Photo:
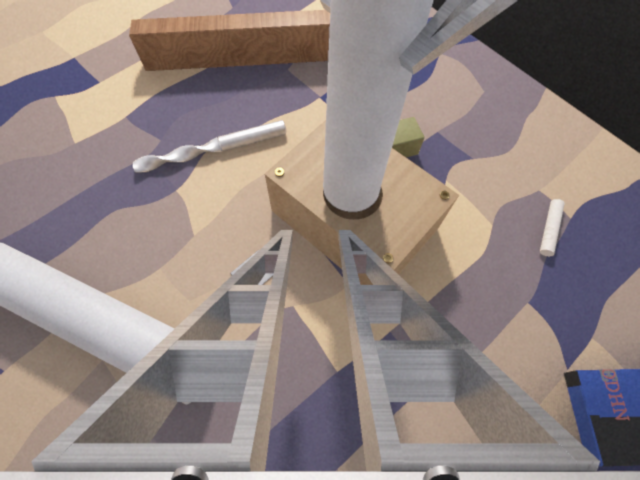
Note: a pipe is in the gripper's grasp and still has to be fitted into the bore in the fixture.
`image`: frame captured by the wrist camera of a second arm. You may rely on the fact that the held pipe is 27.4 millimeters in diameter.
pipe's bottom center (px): [351, 186]
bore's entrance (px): [352, 193]
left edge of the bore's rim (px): [323, 188]
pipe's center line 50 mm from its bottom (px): [362, 115]
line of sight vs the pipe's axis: 32.2 degrees
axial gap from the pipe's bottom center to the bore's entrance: 8.1 mm
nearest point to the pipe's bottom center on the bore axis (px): [354, 184]
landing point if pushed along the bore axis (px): [350, 195]
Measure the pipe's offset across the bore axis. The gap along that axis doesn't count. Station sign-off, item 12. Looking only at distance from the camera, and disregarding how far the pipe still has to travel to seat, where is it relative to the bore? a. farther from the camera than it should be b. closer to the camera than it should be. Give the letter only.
b
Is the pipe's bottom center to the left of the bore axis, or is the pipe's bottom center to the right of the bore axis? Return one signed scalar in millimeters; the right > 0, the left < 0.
-1.2
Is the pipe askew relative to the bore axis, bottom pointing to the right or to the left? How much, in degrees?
0.0 degrees
